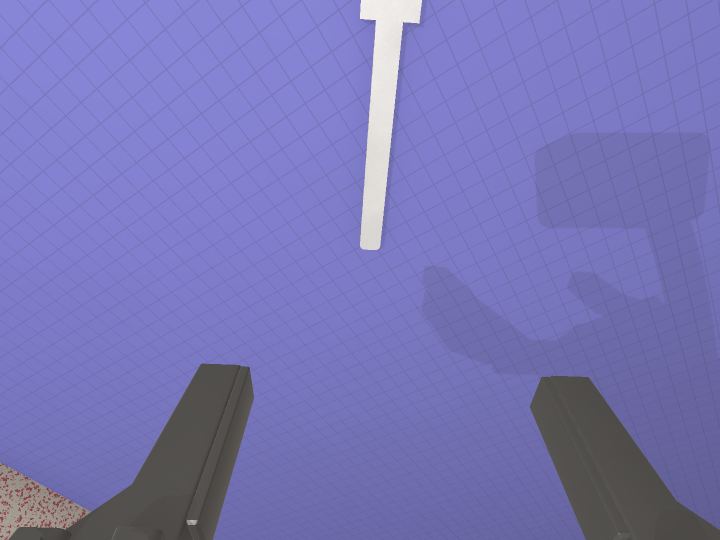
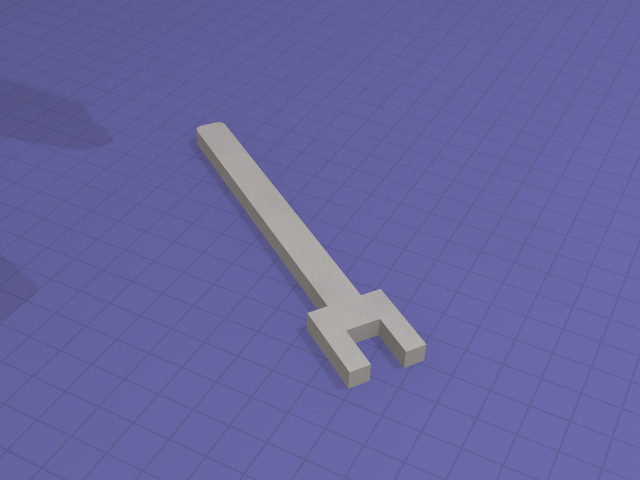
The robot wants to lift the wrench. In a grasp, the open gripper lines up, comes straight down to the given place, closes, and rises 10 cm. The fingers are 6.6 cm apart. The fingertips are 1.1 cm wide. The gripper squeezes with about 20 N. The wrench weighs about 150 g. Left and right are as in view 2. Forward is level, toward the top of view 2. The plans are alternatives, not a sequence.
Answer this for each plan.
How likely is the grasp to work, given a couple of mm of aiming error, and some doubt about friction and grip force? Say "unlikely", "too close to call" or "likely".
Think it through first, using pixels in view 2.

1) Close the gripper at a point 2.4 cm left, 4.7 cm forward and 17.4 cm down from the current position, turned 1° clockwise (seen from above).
Open fingertips: (144, 154) and (280, 121)
Their height above the table: 0.4 cm
Way in: clear.
The fingers overlap it by 0.4 cm from their tips.
Width at the pads: 1.3 cm
Once gripped, the pads press on it head-on.
Weight: about 150 g
Center of mass: (292, 241), 8.2 cm horizontally from the middle of where it's gripped
The pads can hold that.
Answer: likely

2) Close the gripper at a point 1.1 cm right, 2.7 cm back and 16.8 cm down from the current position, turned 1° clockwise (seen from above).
Open fingertips: (208, 252) and (361, 207)
Their height above the table: 1.1 cm
Way in: clear.
Between the pads: nothing. They close 0.3 cm short of it.
Answer: unlikely

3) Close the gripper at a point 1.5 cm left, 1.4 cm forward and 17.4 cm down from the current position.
Open fingertips: (154, 200) and (297, 161)
Their height above the table: 0.4 cm
Way in: clear.
The fingers overlap it by 0.4 cm from their tips.
Width at the pads: 1.3 cm
Once gripped, the pads press on it head-on.
Weight: about 150 g
Center of mass: (292, 241), 4.9 cm horizontally from the middle of where it's gripped
The pads can hold that.
Answer: likely

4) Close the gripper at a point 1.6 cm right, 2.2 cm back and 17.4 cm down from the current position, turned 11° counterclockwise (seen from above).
Open fingertips: (233, 269) and (363, 205)
Their height above the table: 0.4 cm
Way in: clear.
The fingers overlap it by 0.4 cm from their tips.
Width at the pads: 1.5 cm
Once gripped, the pads press on it about 10° from head-on.
Weight: about 150 g
Center of mass: (292, 241), 0.1 cm horizontally from the middle of where it's gripped
The pads can hold that.
Answer: likely
